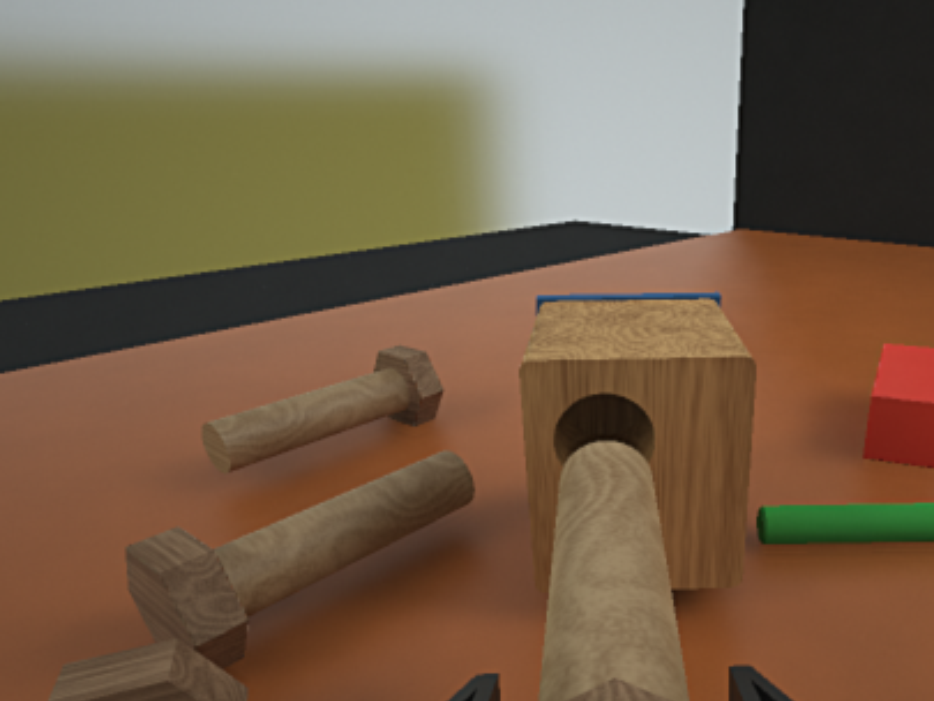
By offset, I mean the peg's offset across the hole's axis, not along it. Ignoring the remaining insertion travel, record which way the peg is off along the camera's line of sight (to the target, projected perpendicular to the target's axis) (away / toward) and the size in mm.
Toward, 1 mm

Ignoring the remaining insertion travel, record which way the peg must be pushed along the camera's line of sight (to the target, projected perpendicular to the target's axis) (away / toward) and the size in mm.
Away, 1 mm
